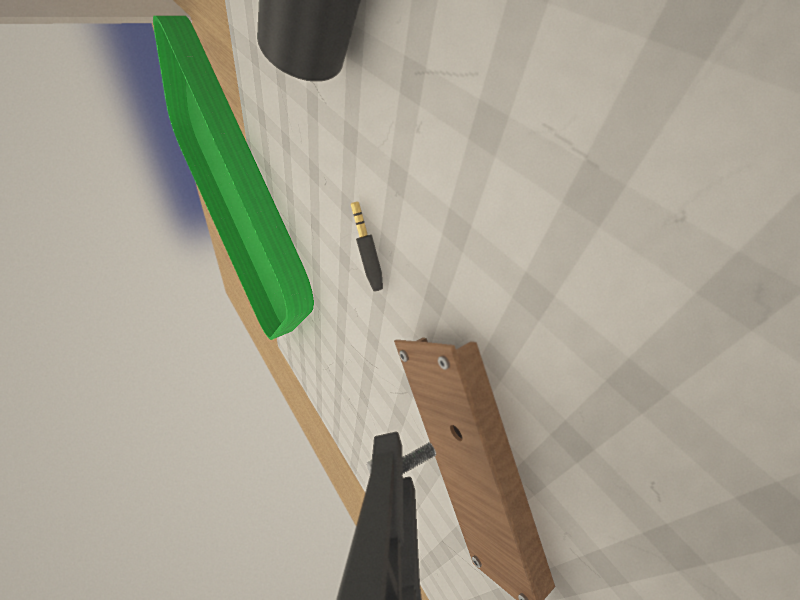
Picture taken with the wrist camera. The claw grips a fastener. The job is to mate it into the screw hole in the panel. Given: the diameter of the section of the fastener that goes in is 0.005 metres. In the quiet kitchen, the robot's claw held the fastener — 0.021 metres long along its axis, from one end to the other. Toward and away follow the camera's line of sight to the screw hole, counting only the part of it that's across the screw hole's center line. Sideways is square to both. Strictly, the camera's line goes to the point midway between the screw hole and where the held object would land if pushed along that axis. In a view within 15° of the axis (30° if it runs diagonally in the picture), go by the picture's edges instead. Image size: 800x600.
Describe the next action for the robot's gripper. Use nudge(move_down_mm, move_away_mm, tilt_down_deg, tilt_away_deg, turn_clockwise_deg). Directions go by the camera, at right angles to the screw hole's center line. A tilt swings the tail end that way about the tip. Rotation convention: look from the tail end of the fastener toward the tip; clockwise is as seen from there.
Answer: nudge(0.2, 1.1, 5, -6, 0)
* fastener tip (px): [432, 448]
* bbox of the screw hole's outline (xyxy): [449, 424, 462, 441]
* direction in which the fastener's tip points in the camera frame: [0.87, -0.34, 0.35]
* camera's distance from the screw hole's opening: 14.3 cm
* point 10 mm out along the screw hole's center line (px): [434, 448]
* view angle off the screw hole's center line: 63.6°
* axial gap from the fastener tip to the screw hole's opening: 11 mm
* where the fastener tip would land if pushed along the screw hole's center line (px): [456, 431]
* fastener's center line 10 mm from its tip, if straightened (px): [408, 465]
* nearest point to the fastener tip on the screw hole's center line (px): [431, 450]
